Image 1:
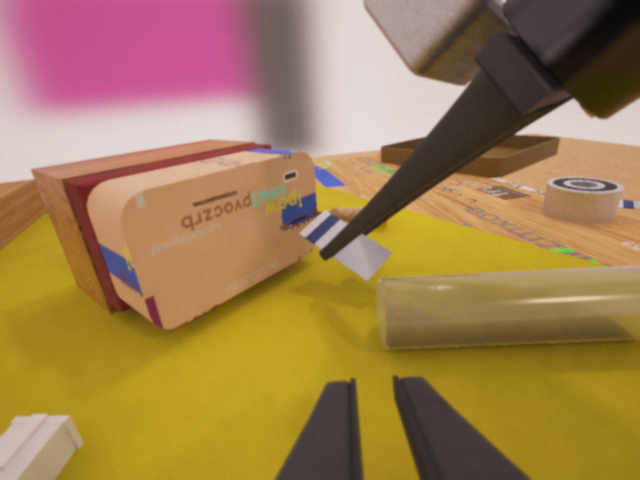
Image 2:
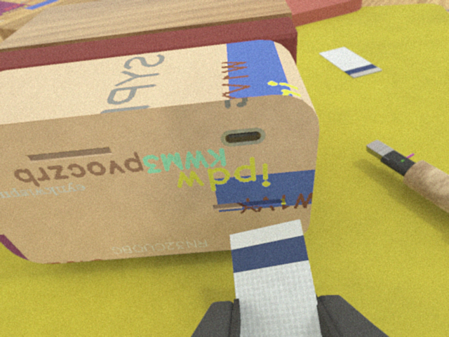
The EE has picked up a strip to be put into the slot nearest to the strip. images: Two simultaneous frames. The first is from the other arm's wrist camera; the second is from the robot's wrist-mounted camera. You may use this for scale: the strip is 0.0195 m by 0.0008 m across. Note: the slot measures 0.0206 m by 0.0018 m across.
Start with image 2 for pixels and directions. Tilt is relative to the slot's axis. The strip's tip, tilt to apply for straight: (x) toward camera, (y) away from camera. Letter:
y
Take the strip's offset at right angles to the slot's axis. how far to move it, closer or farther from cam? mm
farther, 0.7 mm
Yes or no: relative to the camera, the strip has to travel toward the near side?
No
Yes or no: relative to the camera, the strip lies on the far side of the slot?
No
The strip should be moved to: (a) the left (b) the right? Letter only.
a
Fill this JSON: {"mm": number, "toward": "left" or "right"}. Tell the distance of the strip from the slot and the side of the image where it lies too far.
{"mm": 3.2, "toward": "right"}
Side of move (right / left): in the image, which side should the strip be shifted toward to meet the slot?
Left
